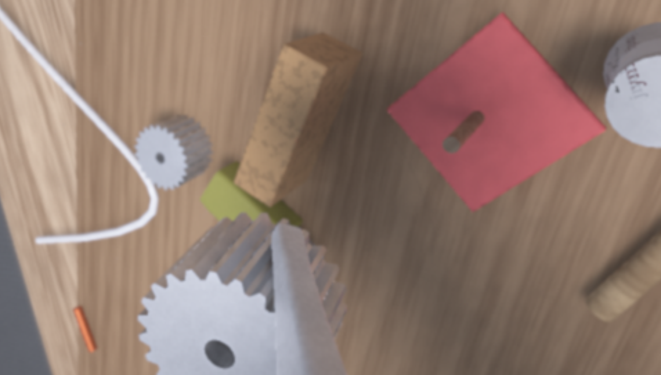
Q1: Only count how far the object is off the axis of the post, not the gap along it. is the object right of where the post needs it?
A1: no
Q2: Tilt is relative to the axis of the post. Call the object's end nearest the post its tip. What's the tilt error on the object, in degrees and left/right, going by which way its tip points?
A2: 8° left
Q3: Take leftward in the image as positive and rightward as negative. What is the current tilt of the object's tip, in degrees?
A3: 8°
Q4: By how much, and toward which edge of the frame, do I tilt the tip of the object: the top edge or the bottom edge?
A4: 2° toward the bottom edge
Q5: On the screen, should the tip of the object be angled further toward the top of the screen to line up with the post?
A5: No
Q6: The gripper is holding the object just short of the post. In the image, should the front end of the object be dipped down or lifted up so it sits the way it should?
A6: down
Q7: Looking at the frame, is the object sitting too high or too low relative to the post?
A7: Too low
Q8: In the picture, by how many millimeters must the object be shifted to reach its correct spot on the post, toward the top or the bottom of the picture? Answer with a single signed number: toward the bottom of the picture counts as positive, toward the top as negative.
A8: -3 mm
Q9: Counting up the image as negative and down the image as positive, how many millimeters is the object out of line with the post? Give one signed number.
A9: +3 mm
